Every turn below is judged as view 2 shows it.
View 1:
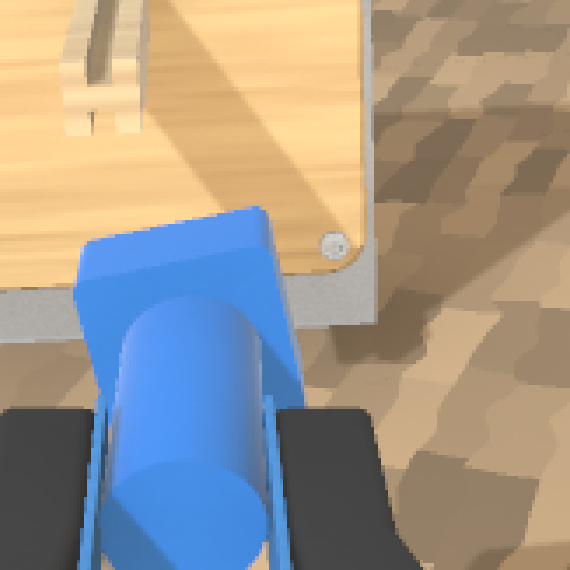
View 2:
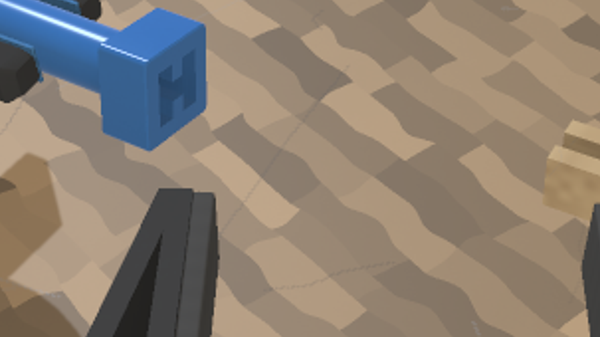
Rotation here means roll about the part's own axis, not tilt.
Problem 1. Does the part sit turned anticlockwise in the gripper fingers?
no
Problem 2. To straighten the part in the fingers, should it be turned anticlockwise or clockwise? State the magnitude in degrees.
anticlockwise, 13°
